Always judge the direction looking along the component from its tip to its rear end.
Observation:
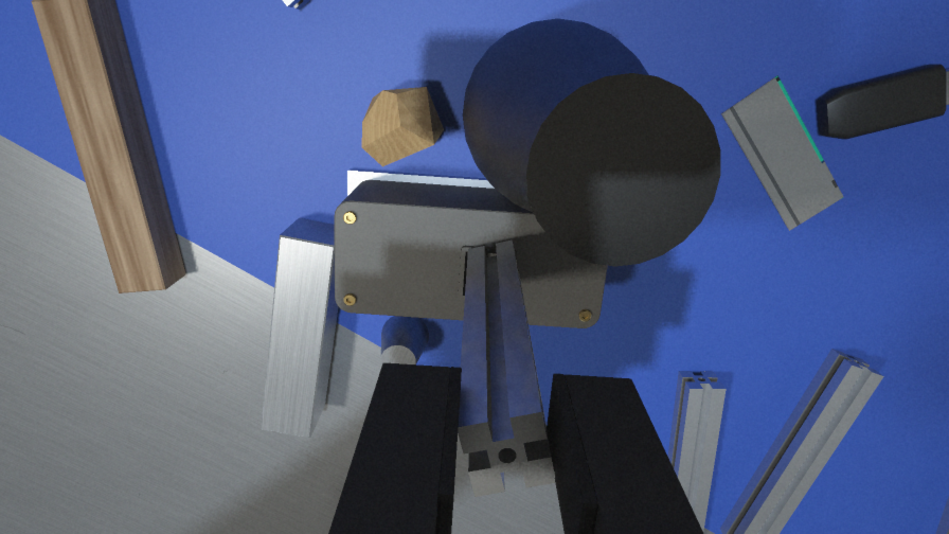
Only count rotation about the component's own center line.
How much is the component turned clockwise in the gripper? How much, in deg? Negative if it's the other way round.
16.4
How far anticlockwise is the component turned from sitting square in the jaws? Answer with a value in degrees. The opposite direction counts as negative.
-16.4
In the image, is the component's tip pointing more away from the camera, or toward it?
away
